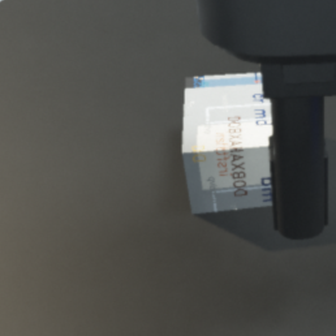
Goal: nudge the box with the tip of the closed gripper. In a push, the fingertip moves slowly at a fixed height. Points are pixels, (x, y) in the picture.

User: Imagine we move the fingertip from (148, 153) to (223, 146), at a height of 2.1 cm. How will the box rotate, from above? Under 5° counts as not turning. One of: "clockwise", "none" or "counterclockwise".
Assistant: counterclockwise
